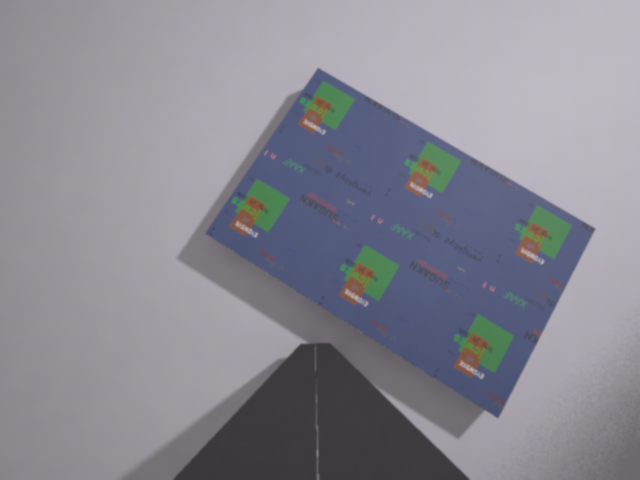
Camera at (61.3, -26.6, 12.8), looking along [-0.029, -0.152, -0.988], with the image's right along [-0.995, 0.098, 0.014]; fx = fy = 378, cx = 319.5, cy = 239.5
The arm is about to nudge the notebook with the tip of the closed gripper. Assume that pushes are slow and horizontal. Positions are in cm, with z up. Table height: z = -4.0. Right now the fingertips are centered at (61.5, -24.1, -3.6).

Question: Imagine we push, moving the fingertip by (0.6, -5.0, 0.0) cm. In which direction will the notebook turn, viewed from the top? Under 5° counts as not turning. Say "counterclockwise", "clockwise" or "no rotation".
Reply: clockwise
